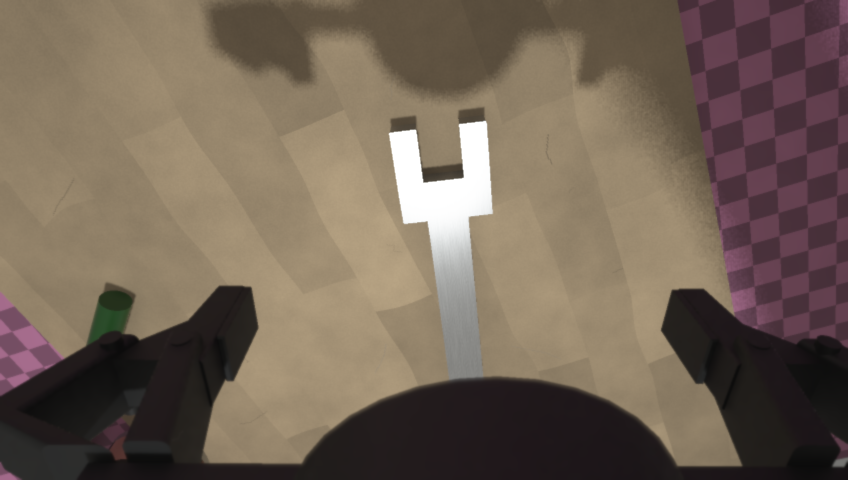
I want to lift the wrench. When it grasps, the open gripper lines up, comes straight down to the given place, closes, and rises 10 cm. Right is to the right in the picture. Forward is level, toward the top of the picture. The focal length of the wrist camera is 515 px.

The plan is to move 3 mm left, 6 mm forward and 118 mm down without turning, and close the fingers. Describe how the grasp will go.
It swings in the fingers, since they grip too far from its center of mass.

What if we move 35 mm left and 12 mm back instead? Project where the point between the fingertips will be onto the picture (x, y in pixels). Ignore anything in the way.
(333, 344)

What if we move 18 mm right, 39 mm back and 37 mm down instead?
(499, 338)
